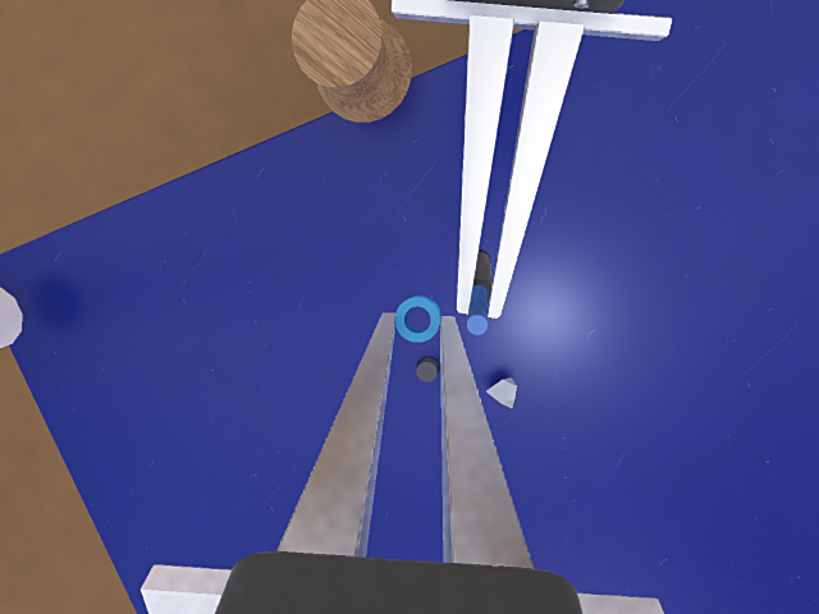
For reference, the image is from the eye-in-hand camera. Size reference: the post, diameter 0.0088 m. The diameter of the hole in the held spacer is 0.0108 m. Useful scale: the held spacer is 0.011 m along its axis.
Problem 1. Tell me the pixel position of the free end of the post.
(477, 325)

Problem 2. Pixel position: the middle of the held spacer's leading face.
(420, 317)

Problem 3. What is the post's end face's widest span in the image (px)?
21 px

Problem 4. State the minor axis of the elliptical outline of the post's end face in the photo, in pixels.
20 px

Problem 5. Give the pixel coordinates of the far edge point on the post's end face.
(474, 334)

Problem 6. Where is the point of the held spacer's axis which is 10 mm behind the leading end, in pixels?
(417, 319)

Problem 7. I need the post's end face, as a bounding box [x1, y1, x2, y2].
[466, 315, 487, 335]

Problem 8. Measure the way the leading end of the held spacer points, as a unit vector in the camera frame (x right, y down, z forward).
[0.13, -0.07, 0.99]

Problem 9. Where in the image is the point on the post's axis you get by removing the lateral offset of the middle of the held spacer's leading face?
(477, 326)

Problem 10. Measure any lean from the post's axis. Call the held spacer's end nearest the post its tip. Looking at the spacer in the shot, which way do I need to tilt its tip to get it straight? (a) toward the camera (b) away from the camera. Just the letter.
a

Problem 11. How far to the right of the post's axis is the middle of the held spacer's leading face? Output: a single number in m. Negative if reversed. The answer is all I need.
-0.024
